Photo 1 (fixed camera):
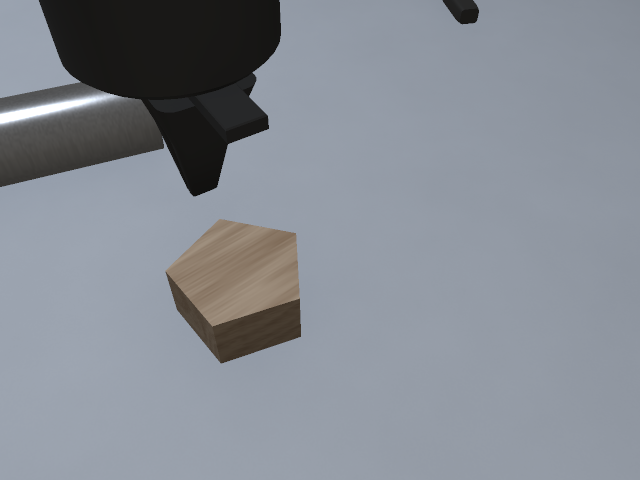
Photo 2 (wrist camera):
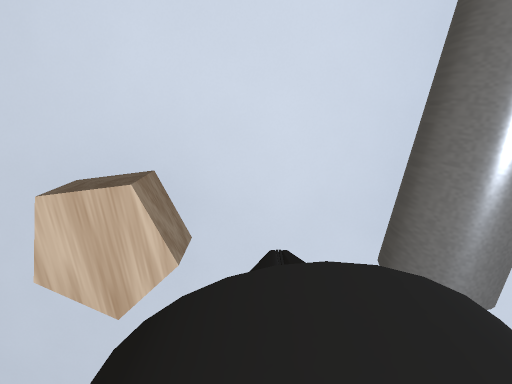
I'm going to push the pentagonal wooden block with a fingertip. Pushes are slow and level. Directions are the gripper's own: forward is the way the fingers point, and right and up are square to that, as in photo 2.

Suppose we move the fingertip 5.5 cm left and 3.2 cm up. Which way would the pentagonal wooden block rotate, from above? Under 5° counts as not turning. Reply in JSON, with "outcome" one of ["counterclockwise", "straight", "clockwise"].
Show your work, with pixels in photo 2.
The push goes from (278, 263) to (133, 186).
In photo 2, it goes mostly left.
The center of mass is at (115, 238).
The push's line passes above the center of mass.
Pushing left, above the center of mass, turns it counterclockwise.
Answer: {"outcome": "counterclockwise"}
